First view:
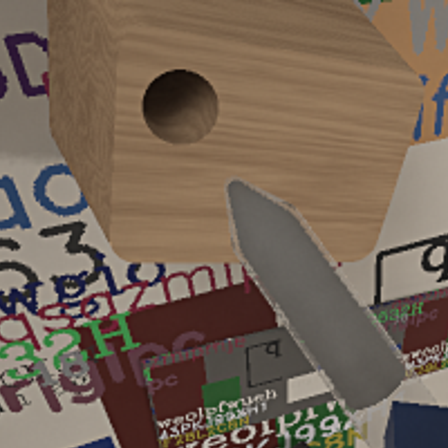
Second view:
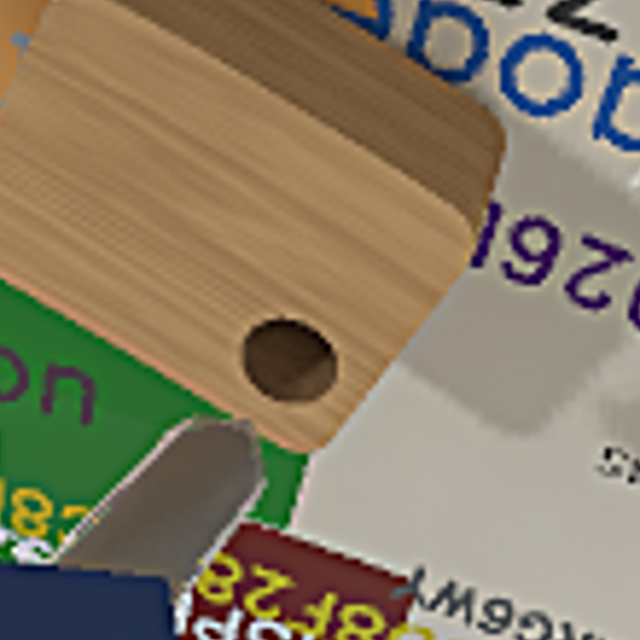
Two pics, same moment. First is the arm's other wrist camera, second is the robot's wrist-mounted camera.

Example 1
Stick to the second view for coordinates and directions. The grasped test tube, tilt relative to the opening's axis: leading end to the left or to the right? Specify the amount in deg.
7° right

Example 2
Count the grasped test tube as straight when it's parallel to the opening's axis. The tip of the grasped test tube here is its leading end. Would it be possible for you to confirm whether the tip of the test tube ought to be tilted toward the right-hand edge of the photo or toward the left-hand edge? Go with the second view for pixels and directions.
It ought to be tilted toward the left-hand edge.

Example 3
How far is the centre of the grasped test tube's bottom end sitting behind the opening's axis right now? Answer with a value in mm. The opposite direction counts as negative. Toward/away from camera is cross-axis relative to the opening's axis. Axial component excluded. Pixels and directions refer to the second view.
-1.4

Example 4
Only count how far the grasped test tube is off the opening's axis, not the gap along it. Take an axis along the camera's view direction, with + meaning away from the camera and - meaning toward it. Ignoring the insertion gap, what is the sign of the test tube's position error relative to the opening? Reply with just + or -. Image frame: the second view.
-

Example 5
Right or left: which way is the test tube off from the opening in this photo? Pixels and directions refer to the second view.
It's off to the left.

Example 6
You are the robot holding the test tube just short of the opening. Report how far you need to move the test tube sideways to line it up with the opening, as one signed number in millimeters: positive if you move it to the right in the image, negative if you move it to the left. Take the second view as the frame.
+1.3 mm

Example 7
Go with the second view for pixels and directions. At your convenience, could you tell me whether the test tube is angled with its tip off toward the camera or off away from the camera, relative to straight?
Away

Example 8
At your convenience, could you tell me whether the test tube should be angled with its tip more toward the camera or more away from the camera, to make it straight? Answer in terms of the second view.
Toward
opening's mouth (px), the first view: [181, 108]
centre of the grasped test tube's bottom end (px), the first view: [232, 184]
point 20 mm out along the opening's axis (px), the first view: [219, 166]
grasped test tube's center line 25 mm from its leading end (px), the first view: [297, 276]
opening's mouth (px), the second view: [288, 362]
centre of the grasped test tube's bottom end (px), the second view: [244, 431]
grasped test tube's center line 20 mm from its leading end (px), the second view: [195, 487]
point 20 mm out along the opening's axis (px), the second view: [255, 428]
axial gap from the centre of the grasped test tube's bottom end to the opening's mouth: 23.7 mm
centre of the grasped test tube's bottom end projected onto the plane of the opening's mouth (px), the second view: [284, 351]
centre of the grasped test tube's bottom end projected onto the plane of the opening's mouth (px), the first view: [187, 115]

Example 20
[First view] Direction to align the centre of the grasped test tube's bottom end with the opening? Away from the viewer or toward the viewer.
toward

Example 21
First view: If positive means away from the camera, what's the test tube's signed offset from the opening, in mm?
+1.9 mm
